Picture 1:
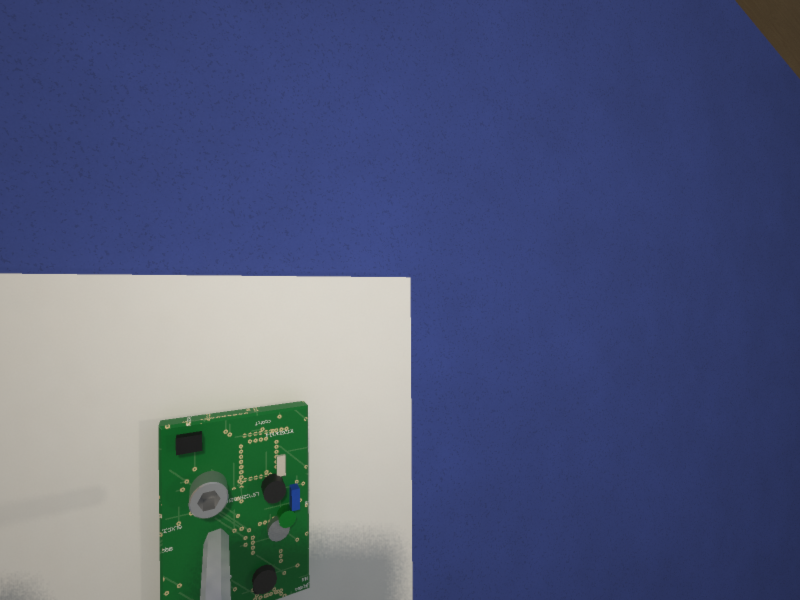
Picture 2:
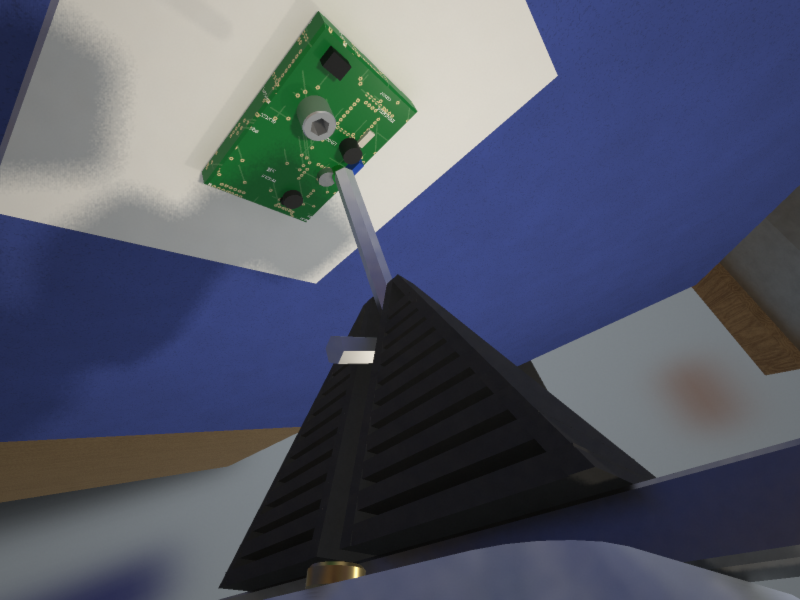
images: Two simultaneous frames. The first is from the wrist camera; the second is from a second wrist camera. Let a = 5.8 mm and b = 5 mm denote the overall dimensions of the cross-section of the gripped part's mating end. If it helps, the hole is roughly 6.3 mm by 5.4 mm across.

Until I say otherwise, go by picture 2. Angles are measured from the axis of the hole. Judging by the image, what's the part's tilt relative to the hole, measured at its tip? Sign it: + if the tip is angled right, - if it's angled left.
3°
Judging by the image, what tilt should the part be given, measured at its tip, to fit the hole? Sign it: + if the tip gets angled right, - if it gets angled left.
-3°
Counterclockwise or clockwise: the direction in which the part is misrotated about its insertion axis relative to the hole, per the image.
counterclockwise
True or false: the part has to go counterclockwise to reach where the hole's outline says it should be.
False.
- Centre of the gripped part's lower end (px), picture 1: [216, 538]
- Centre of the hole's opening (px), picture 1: [208, 500]
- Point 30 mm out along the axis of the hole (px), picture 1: [210, 568]
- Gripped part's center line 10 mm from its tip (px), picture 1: [215, 567]
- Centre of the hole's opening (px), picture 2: [319, 127]
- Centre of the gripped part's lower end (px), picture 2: [343, 174]
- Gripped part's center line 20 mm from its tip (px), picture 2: [361, 227]
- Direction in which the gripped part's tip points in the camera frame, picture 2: [-0.30, -0.84, 0.44]
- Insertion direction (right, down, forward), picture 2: [-0.34, -0.84, 0.43]
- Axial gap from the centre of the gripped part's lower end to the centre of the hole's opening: 20.3 mm
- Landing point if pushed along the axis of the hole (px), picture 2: [324, 128]
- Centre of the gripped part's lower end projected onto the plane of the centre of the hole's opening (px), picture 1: [214, 498]
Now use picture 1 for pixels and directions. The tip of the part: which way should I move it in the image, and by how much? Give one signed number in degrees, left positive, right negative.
2°
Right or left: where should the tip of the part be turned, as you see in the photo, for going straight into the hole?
left
